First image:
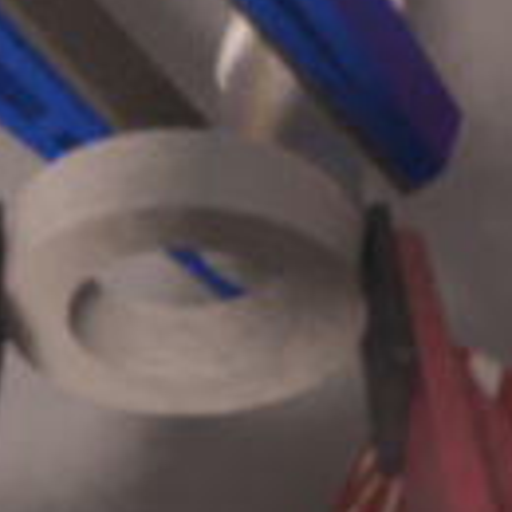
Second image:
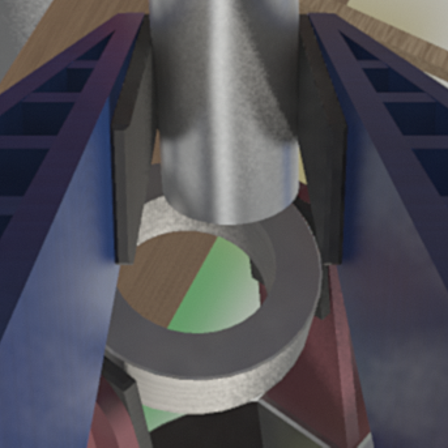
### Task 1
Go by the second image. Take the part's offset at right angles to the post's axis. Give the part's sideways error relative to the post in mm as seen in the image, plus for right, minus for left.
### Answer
-5 mm
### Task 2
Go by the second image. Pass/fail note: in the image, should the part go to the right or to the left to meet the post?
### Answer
To the right
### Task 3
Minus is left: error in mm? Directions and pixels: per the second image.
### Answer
-5 mm
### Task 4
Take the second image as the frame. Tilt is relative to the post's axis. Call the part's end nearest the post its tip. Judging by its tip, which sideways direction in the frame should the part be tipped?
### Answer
Left
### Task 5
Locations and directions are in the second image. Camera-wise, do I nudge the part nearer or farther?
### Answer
farther
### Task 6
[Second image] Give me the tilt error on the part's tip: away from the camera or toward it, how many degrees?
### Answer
Toward the camera, 19°
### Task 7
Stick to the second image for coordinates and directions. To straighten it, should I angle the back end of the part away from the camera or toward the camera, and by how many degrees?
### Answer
Toward the camera, 19 degrees
